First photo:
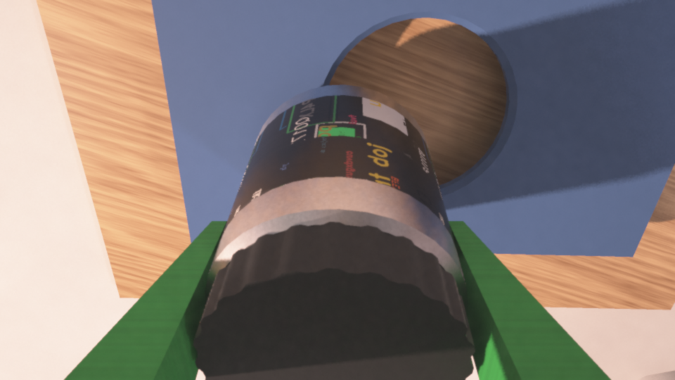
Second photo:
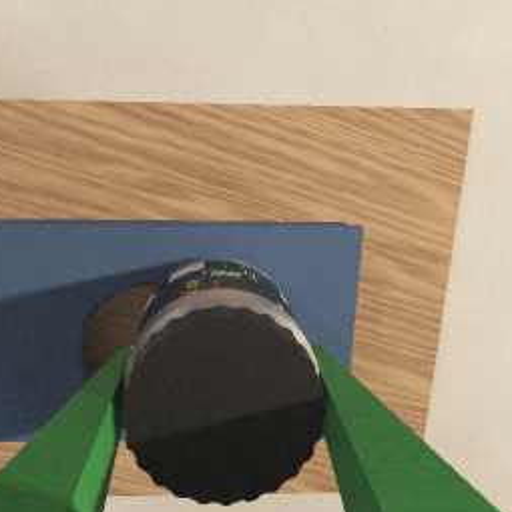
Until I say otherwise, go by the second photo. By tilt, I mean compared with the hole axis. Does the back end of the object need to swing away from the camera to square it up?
Yes

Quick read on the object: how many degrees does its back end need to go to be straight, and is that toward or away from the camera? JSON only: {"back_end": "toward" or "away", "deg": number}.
{"back_end": "away", "deg": 5.8}

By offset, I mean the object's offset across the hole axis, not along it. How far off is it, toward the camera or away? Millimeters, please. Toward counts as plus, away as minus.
+18 mm

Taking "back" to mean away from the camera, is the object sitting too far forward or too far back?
too far forward

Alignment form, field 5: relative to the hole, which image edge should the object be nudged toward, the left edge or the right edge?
Left edge
